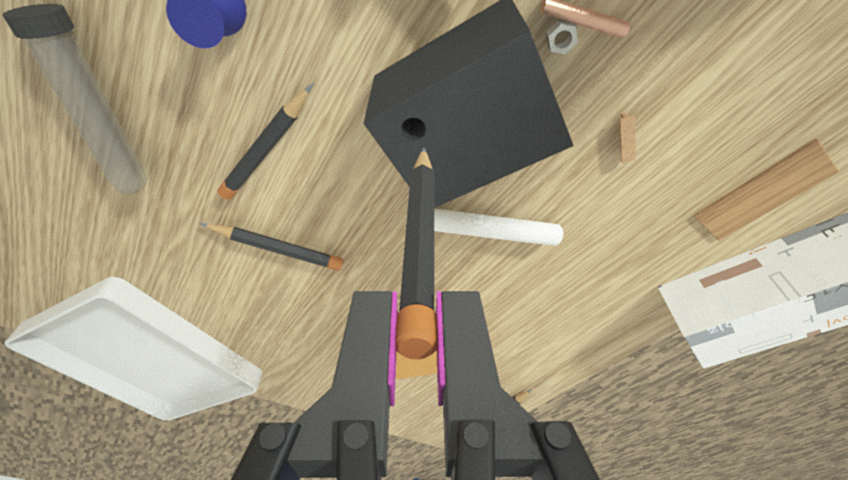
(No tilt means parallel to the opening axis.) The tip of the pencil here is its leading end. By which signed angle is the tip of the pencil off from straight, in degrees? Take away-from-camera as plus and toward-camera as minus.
+4°
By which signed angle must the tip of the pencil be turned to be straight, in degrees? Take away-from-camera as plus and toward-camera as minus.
-4°
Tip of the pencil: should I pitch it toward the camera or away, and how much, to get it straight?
Toward, 4°
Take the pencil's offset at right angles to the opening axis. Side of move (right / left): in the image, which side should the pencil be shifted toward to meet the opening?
Left
